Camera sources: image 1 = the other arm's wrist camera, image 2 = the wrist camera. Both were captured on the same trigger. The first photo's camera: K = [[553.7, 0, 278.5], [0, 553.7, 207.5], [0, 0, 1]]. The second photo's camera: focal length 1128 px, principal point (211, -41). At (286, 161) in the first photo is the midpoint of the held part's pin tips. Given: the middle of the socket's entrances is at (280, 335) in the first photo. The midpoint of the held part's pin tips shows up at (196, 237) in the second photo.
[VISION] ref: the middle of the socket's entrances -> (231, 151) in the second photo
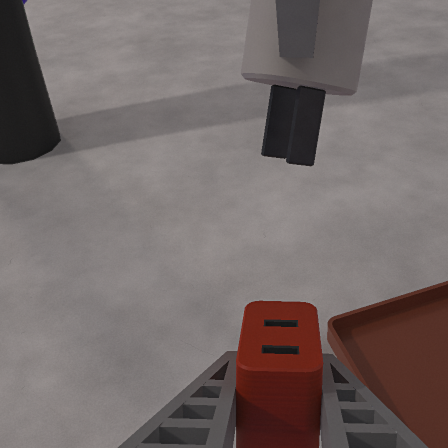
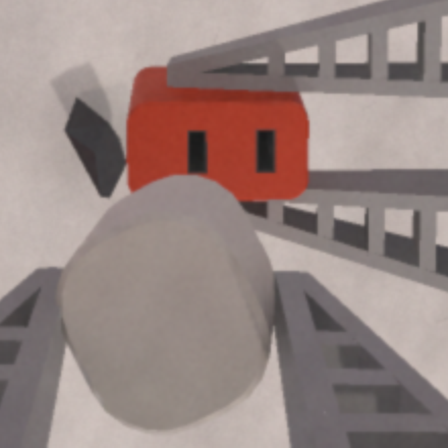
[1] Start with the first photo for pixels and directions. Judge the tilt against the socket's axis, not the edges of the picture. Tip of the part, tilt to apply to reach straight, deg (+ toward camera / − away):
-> -7°
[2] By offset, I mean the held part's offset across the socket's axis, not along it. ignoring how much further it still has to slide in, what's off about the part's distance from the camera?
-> it's too far
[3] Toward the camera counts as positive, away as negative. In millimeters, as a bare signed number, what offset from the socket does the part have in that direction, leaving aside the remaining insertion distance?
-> -6.9
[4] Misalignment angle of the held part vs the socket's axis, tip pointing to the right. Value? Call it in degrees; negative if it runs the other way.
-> -7
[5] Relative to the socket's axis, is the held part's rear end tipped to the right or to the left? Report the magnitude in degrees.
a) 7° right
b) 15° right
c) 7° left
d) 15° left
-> a
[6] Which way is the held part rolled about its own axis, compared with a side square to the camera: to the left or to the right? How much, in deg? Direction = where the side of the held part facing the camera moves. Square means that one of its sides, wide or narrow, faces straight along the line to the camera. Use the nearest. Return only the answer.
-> right, 29°
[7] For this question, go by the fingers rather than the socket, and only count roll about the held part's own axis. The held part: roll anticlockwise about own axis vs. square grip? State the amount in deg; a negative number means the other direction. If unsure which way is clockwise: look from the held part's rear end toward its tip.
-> 29
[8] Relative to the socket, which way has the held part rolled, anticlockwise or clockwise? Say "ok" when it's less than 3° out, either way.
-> anticlockwise
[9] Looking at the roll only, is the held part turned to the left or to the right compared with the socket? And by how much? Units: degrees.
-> right, 27°
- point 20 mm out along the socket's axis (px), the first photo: (282, 256)
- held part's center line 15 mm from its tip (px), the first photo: (296, 95)
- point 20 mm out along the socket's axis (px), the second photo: (236, 189)
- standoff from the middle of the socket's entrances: 40.7 mm
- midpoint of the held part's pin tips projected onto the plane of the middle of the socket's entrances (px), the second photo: (194, 150)
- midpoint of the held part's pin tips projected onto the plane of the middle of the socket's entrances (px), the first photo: (282, 322)
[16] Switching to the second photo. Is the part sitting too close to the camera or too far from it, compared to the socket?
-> Too close
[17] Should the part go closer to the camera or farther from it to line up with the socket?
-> Farther
